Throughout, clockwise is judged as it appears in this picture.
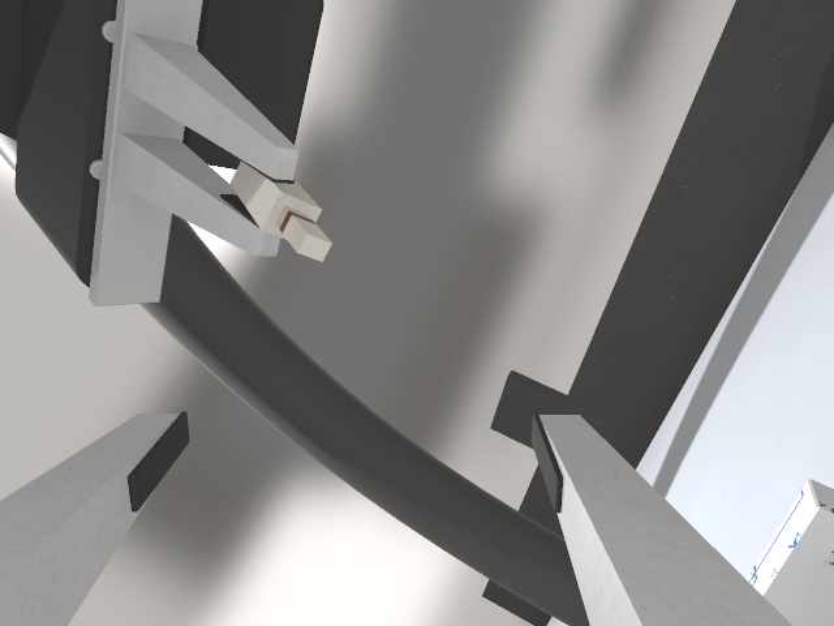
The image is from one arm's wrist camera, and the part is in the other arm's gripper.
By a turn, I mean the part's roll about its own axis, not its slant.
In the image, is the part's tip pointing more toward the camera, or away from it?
Toward

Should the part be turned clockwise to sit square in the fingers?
No

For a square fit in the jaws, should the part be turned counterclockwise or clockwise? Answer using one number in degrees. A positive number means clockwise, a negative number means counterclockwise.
-15
